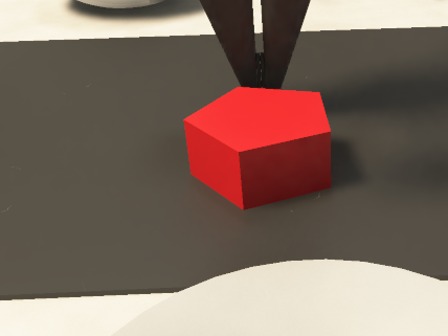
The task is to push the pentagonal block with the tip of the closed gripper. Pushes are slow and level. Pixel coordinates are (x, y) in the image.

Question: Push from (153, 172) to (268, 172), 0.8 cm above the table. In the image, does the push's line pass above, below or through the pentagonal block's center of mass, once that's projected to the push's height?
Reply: Below it

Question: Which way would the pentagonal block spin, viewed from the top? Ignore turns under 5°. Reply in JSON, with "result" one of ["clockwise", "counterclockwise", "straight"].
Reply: {"result": "counterclockwise"}
